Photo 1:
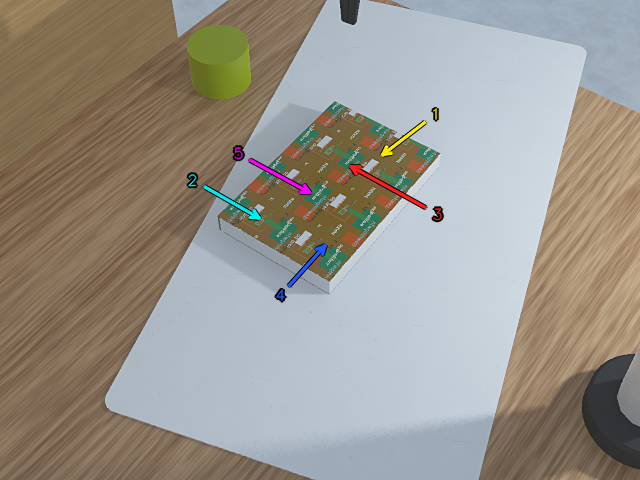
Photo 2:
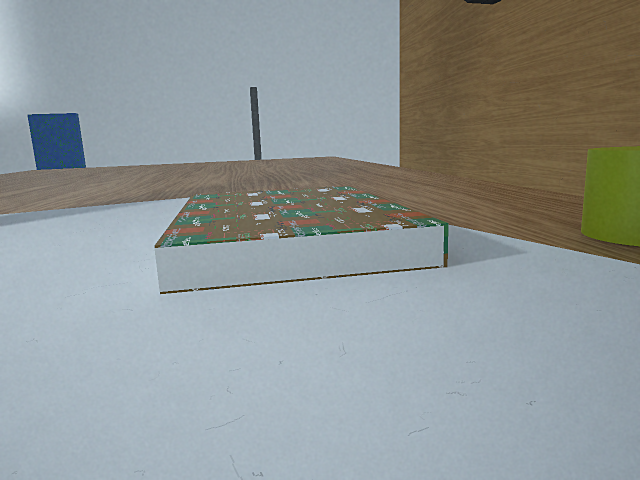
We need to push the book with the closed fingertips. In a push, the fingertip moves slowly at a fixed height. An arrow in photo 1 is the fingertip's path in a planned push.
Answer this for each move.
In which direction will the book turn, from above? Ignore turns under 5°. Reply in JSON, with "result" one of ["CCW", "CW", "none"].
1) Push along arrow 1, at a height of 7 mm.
{"result": "none"}
